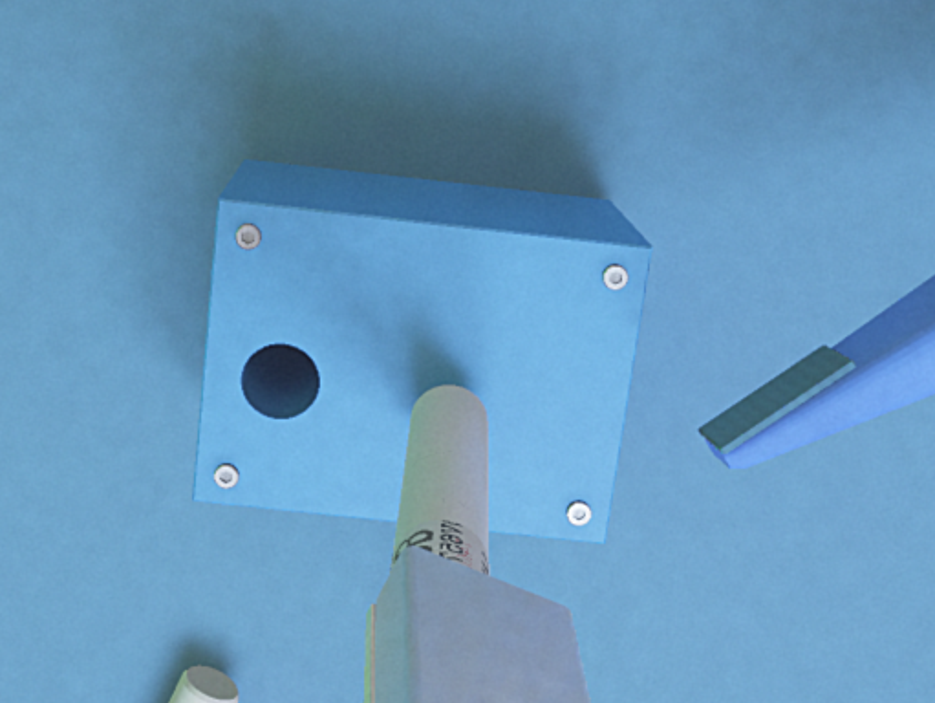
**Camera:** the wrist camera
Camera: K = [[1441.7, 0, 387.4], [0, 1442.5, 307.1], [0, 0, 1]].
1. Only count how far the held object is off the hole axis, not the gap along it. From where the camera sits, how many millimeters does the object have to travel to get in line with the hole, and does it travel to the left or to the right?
28 mm, to the left
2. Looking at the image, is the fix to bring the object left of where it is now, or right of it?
The fix is to bring it left.
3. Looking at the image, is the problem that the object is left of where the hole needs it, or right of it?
It's right of it.
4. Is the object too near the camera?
No
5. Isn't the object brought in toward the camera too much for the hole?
No
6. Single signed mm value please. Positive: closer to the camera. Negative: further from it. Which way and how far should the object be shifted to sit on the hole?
4
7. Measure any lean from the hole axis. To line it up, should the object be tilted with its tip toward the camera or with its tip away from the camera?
Tilt it 5° with its tip away from the camera.
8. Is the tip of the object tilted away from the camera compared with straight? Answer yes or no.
no
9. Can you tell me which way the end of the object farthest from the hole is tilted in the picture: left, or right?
Left
